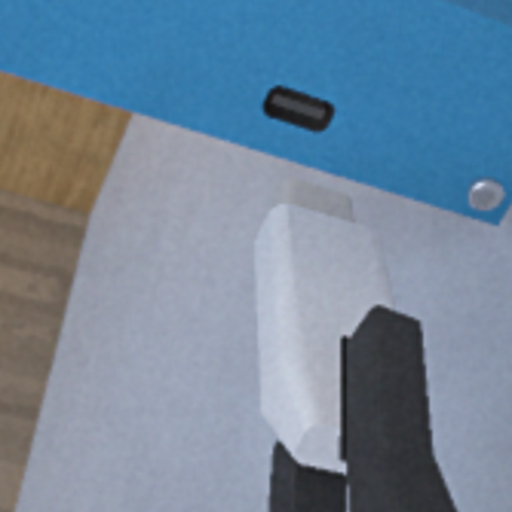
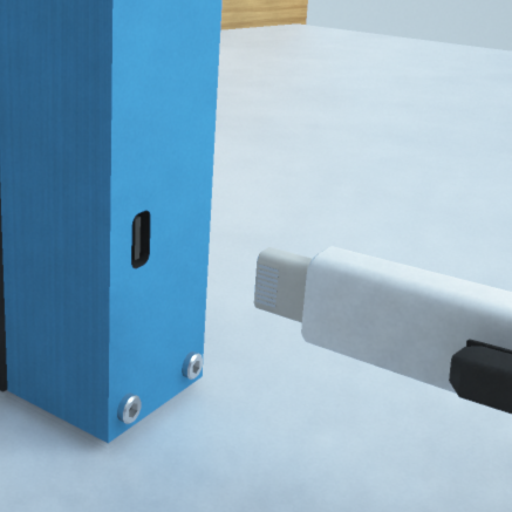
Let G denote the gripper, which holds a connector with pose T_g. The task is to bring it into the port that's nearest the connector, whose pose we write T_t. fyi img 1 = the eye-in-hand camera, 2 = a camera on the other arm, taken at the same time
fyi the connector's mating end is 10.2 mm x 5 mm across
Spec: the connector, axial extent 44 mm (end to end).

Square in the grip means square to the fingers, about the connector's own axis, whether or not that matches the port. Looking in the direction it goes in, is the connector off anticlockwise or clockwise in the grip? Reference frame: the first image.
anticlockwise
